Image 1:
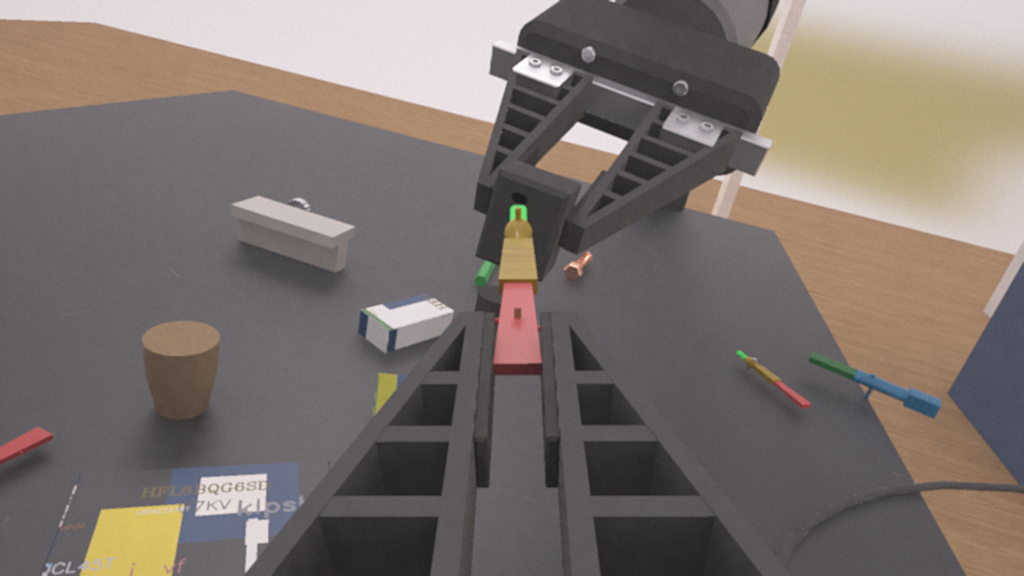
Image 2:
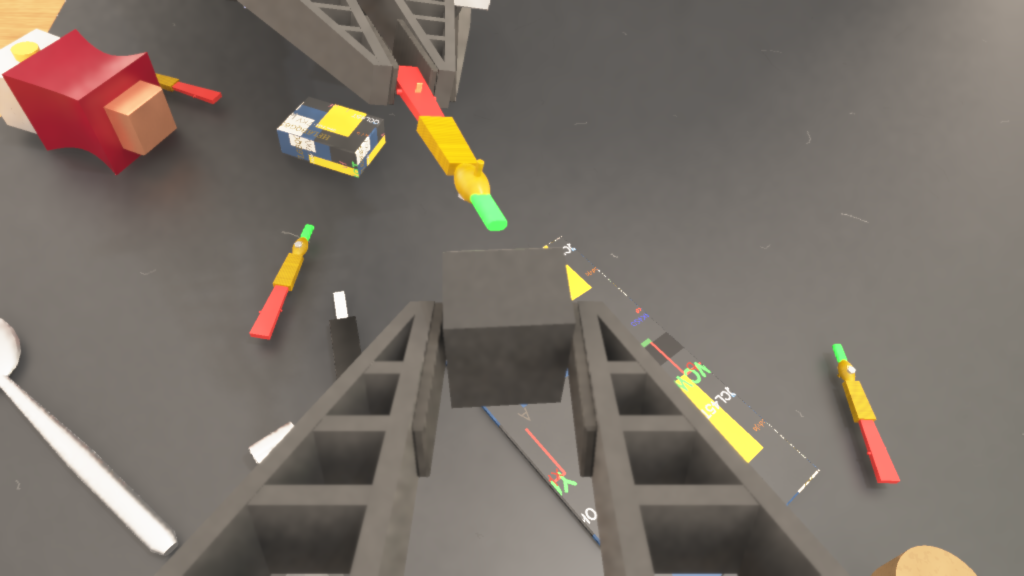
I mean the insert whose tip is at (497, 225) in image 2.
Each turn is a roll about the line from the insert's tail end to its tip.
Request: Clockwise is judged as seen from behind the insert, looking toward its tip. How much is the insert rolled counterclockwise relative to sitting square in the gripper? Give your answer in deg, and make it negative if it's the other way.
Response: 0.0
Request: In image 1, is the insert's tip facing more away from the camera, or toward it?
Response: away
